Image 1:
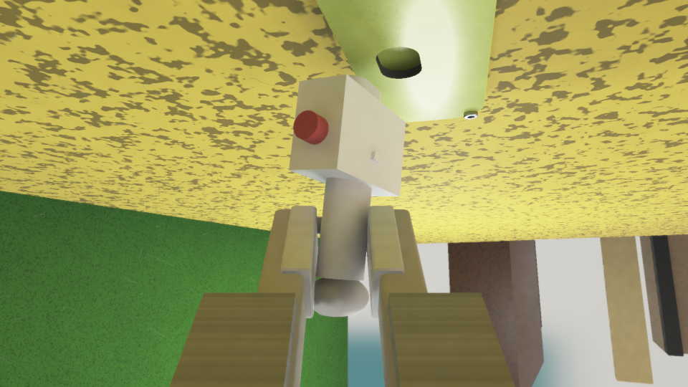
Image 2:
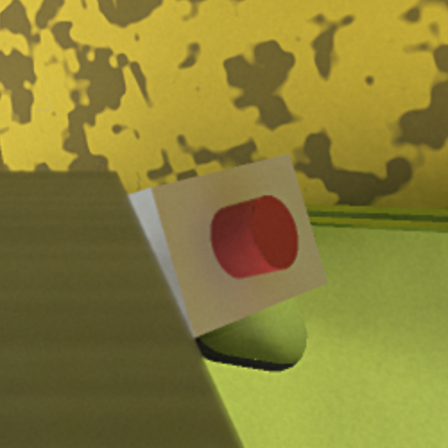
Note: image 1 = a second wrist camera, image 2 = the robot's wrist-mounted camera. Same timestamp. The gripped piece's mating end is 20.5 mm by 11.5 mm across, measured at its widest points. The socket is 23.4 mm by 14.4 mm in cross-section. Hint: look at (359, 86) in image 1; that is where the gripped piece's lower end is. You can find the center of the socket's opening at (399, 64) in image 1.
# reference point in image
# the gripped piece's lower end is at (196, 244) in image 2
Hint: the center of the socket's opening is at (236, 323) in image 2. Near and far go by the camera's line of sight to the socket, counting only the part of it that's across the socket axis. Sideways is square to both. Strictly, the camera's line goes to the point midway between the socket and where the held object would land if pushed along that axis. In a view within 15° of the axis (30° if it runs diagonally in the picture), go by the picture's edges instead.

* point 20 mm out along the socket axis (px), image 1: (400, 120)
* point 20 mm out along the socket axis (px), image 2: (157, 369)
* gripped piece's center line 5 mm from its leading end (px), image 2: (176, 251)
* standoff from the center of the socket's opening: 6.2 mm
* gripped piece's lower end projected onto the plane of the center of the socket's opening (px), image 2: (220, 232)
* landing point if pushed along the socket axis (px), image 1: (359, 70)
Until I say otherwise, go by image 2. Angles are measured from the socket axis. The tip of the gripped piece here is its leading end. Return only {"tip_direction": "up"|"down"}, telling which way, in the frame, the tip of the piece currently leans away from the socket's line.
{"tip_direction": "down"}
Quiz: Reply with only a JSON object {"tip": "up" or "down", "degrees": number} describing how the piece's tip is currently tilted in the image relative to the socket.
{"tip": "down", "degrees": 5}
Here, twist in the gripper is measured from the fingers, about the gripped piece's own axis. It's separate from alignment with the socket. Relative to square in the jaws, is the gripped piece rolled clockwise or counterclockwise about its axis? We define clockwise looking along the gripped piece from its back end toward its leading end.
counterclockwise
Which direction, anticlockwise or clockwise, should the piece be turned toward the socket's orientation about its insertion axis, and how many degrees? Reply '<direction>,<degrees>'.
clockwise,15
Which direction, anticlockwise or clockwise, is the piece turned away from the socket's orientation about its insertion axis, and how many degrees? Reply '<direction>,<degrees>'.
anticlockwise,15
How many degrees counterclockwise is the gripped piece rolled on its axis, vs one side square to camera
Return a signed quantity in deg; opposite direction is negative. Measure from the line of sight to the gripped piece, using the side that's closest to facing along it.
-3
